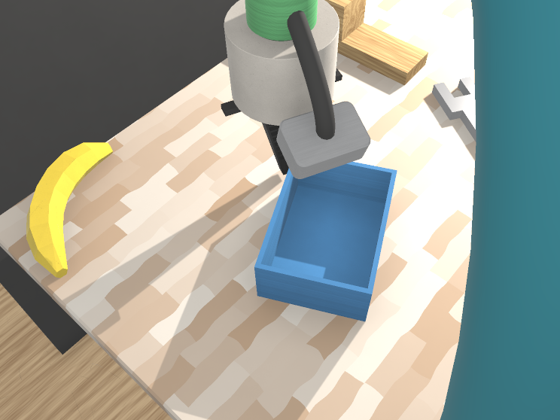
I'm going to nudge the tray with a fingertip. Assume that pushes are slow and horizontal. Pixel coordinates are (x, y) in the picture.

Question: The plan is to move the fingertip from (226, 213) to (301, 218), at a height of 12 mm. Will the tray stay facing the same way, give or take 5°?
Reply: No.
